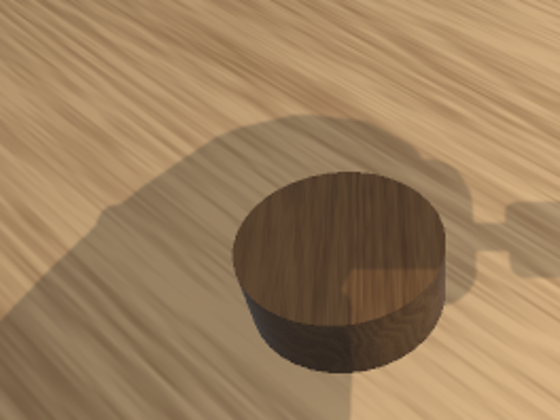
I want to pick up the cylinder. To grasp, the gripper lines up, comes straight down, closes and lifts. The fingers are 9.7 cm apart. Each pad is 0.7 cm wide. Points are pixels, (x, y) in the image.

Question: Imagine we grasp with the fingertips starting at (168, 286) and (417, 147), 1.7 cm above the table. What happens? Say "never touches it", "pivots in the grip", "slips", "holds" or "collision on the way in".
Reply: slips
